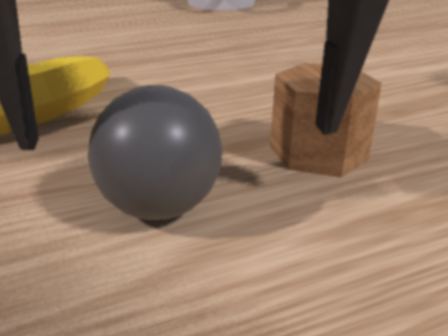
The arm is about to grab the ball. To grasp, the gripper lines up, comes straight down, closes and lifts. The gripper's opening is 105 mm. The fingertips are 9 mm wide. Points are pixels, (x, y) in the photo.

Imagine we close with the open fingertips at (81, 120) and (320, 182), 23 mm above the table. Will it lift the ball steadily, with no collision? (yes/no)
yes
